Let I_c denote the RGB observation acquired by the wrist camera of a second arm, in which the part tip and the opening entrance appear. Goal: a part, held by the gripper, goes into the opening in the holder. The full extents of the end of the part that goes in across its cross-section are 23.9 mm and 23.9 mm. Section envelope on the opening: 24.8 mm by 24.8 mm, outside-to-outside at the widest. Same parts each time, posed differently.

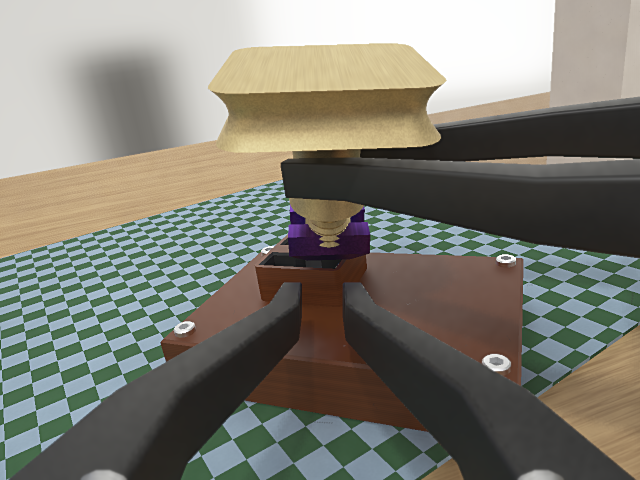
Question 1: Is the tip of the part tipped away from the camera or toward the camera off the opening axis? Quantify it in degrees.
Away, 8.9 degrees
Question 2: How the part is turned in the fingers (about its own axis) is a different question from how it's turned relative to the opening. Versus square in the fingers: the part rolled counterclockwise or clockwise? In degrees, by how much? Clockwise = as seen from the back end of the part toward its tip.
Counterclockwise, 26.4 degrees
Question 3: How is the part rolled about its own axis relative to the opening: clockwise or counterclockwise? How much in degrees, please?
Counterclockwise, 21.8 degrees
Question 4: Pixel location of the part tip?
(328, 248)

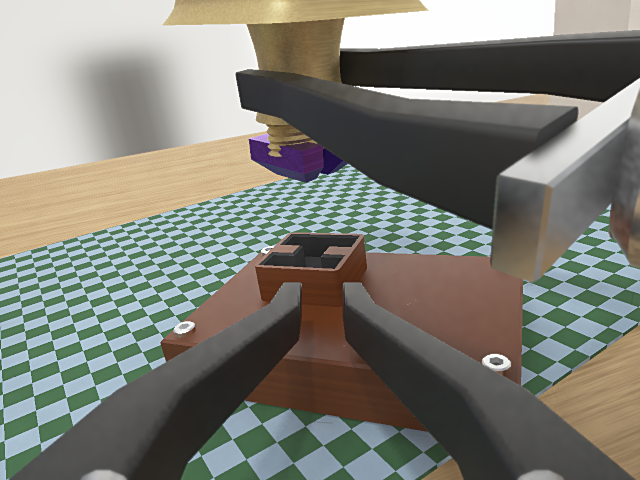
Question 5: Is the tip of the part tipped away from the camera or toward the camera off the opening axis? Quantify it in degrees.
Away, 3.9 degrees
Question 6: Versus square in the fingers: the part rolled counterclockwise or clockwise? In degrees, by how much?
Clockwise, 0.2 degrees
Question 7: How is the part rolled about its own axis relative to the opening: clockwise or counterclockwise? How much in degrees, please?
Clockwise, 24.1 degrees
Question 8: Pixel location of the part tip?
(306, 172)

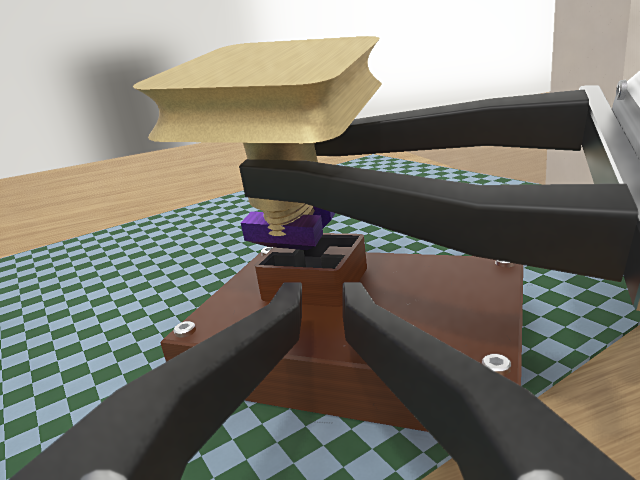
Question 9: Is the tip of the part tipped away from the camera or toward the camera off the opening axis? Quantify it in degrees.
Away, 8.6 degrees
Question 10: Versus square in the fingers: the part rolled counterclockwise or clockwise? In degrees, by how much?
0.0 degrees
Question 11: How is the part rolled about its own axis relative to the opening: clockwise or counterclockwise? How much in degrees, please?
Counterclockwise, 2.0 degrees
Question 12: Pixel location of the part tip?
(294, 238)

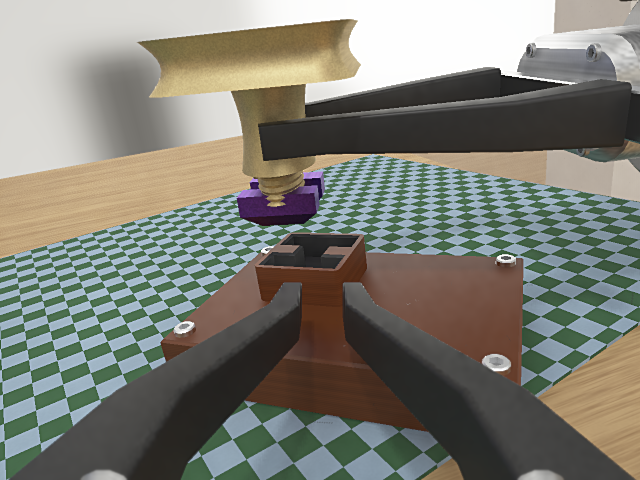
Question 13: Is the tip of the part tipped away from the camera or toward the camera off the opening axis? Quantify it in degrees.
Away, 0.9 degrees
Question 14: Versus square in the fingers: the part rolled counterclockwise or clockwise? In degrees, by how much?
Clockwise, 13.8 degrees
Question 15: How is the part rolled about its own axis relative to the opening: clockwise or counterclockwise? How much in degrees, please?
Counterclockwise, 14.5 degrees
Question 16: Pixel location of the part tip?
(286, 217)

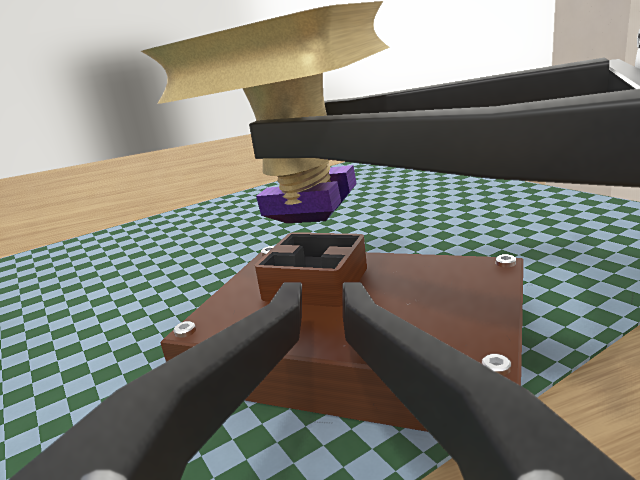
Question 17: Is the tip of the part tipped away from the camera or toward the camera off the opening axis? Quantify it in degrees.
Away, 0.3 degrees
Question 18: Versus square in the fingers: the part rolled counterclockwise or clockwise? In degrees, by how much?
Clockwise, 0.1 degrees
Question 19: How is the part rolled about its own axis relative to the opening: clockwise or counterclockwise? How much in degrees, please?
0.0 degrees
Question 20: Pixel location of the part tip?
(313, 214)

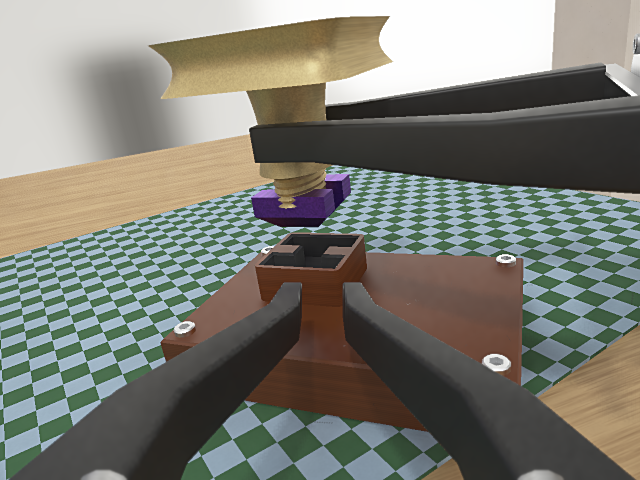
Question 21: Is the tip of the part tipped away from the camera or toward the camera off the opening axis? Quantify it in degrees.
0.0 degrees
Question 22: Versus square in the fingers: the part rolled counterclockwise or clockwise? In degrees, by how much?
0.0 degrees
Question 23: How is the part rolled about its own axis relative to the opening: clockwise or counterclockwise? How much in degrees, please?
0.0 degrees
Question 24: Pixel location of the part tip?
(306, 219)

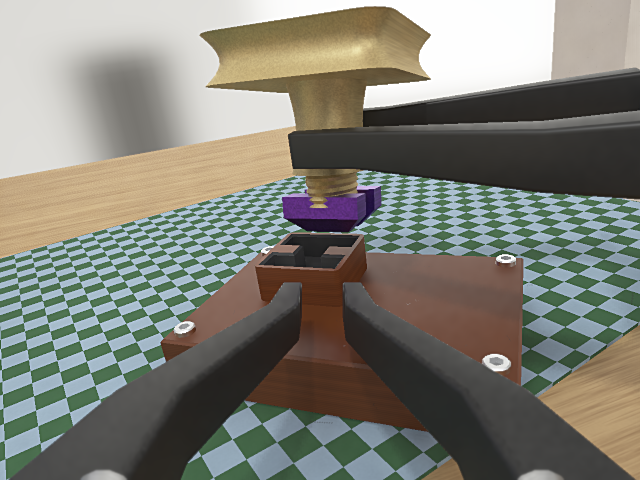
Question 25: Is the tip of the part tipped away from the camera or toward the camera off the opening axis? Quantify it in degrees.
Toward, 8.6 degrees
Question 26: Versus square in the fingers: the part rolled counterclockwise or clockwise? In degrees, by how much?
Clockwise, 1.3 degrees
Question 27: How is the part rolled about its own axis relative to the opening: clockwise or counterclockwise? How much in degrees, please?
Clockwise, 1.3 degrees
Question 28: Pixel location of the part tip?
(335, 227)

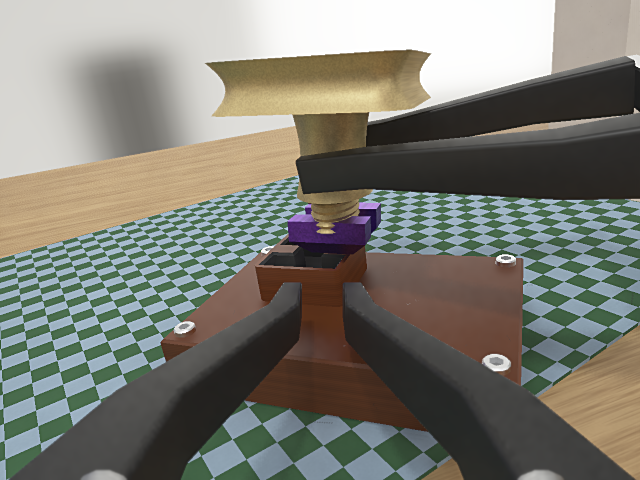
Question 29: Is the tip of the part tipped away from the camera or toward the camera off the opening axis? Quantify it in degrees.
Toward, 3.2 degrees
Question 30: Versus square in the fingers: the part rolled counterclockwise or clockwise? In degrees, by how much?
Clockwise, 0.4 degrees
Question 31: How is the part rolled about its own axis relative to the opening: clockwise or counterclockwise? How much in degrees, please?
Counterclockwise, 4.0 degrees
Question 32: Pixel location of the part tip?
(337, 246)
